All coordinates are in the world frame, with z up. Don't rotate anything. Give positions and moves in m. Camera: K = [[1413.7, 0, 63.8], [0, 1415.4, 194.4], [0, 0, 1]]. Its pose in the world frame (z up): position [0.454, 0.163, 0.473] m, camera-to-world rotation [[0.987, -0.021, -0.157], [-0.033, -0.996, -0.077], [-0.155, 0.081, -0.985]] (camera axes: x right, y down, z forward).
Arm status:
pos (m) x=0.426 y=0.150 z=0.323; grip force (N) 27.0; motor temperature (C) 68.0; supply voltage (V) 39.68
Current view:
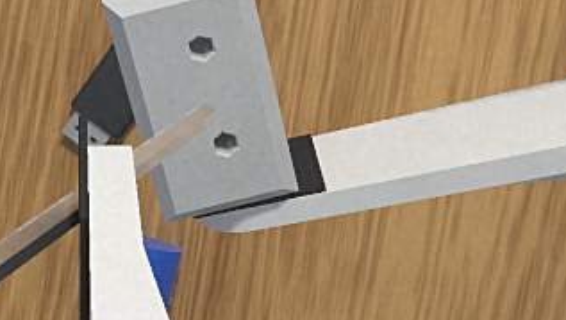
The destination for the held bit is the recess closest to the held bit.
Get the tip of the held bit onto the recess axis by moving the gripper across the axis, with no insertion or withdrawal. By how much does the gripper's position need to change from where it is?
x=0.001 y=0.000 z=0.000

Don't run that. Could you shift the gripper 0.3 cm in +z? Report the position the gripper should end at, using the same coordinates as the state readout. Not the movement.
x=0.426 y=0.150 z=0.326

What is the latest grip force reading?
27.0 N
